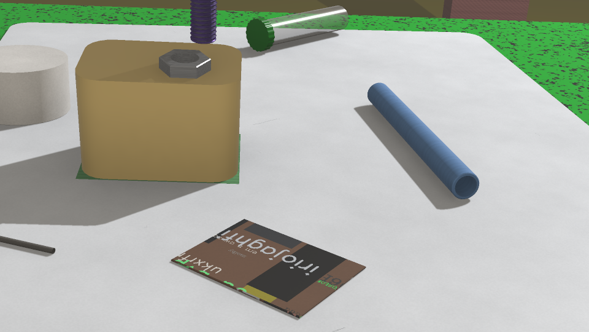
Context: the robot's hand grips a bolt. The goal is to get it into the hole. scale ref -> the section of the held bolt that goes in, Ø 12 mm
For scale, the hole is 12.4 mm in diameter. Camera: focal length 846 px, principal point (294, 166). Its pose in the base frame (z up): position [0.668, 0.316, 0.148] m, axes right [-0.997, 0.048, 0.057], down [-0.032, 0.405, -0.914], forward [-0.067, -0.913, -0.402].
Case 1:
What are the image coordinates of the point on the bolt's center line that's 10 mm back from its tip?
(203, 18)
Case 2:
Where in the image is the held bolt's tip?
(203, 39)
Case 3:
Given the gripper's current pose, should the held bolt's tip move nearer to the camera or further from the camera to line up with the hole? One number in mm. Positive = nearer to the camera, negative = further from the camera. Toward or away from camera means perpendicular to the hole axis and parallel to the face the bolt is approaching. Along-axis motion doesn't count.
14.7
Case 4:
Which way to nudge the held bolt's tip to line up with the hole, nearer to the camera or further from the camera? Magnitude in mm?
Nearer, 14.7 mm
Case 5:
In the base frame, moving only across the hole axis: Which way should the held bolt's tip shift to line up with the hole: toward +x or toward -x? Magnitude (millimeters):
+x, 7.1 mm
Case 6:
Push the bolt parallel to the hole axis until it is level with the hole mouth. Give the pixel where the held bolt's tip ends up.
(203, 45)
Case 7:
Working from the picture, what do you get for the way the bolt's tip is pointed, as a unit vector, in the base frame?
[0.00, -0.10, -1.00]
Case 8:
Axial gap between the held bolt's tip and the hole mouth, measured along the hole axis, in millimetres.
2.8 mm
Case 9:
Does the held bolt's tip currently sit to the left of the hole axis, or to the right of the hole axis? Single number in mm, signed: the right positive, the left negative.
8.0
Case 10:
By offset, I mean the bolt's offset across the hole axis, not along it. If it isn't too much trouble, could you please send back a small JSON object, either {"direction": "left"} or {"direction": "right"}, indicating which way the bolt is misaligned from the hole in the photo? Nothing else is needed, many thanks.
{"direction": "right"}
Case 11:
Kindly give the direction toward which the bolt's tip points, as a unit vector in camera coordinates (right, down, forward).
[-0.06, 0.87, 0.49]
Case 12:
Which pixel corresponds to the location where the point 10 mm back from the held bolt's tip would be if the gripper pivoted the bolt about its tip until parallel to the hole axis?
(203, 18)
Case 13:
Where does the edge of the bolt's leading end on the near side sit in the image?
(203, 44)
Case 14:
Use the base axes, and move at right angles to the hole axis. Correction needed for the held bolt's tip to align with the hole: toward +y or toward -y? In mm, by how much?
+y, 15.1 mm
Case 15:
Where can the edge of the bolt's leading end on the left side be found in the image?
(190, 39)
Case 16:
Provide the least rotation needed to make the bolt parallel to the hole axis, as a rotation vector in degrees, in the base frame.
[0, 0, 0]
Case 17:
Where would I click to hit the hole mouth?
(185, 57)
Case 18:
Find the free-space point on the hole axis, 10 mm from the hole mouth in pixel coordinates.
(185, 35)
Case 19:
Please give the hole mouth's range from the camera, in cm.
37.5 cm
